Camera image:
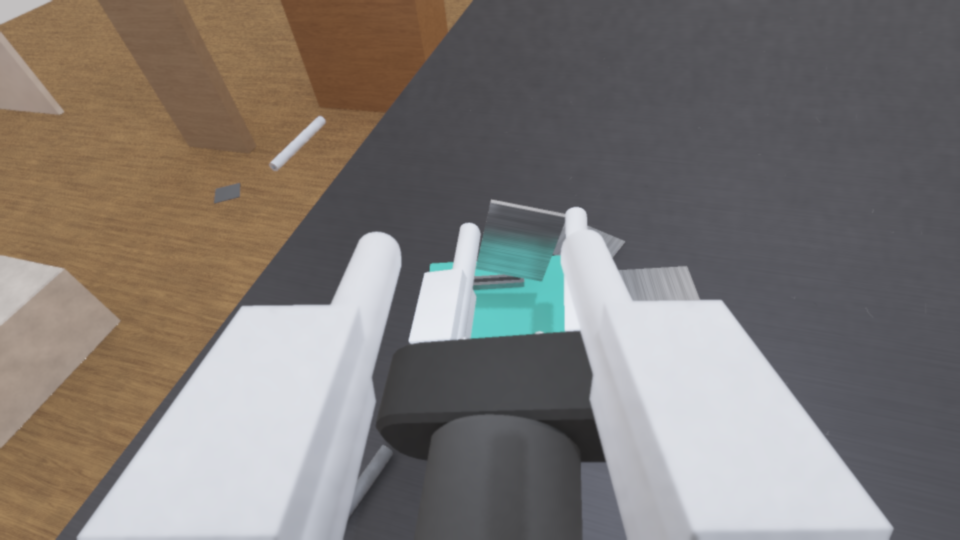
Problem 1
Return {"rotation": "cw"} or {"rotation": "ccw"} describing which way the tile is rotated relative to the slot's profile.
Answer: {"rotation": "cw"}
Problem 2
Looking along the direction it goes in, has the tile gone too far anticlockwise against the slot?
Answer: No
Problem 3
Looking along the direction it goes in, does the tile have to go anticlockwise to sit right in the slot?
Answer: Yes
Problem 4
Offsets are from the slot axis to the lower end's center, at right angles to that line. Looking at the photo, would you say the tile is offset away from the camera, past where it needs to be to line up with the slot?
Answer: No
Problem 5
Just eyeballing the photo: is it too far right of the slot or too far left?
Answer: It's too far right.
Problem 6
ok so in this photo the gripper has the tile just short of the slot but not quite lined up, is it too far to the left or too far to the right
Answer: too far to the right
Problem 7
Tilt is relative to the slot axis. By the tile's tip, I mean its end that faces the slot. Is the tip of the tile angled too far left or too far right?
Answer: Too far left
